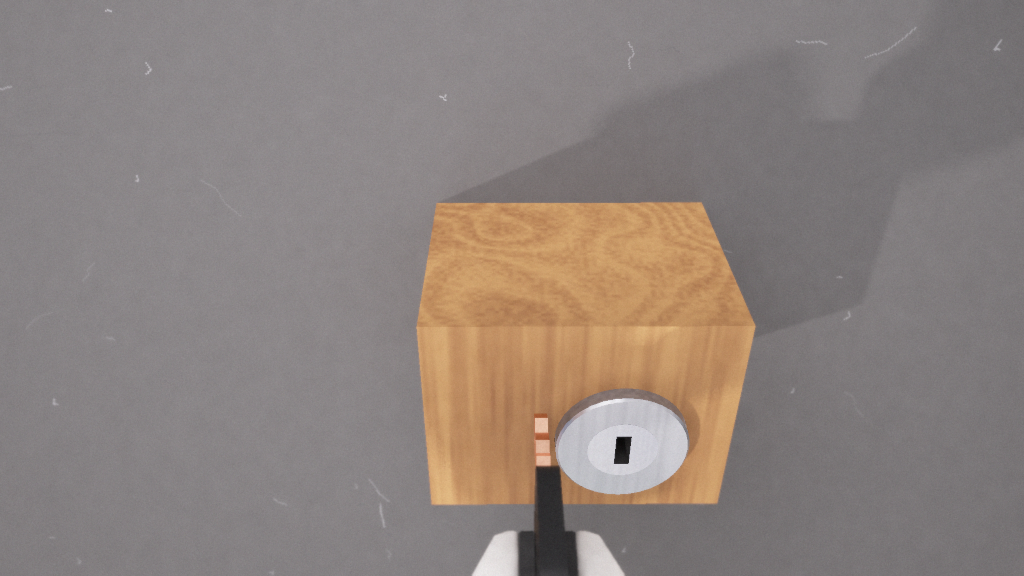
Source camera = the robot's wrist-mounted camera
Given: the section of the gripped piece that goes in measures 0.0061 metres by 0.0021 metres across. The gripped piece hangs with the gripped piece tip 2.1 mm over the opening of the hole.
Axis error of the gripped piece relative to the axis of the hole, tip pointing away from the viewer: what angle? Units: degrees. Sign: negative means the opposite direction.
4

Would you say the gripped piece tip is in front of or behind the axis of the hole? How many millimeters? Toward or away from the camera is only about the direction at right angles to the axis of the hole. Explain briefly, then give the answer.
Tip at (540, 417), hole at (622, 450)
Gap along the axis ≈ 2.1 mm
Pushed straight in, it lands at (539, 408)
Its miss has a component of 49.2 px toward the viewer
Scale that way ≈ 4.32 px/mm
Offset = 49.2 / 4.32 = 11.4 mm
Answer: in front, 11.4 mm

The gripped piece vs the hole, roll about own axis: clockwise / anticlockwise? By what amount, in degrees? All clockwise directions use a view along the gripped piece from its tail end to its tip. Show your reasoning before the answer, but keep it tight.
Across its tip, its midline runs from (534, 417) to (546, 417)
Matched to the hole, that would run from (534, 417) to (546, 417)
So it's rolled about 0°
Answer: 0°

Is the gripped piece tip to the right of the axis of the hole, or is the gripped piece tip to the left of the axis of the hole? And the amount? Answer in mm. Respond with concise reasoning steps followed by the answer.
Tip at (540, 417), hole at (622, 450)
Gap along the axis ≈ 2.1 mm
Pushed straight in, it lands at (539, 408)
Its miss has a component of 77.6 px to the left
Scale that way ≈ 5.96 px/mm
Offset = 77.6 / 5.96 = 13.0 mm
Answer: left, 13.0 mm

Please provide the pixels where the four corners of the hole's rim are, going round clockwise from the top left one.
(616, 436), (631, 436), (628, 463), (613, 463)

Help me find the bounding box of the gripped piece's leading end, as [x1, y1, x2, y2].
[534, 413, 546, 422]

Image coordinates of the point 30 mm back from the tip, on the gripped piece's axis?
(547, 566)

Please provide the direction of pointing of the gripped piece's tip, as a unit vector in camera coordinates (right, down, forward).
[0.00, -0.50, 0.87]
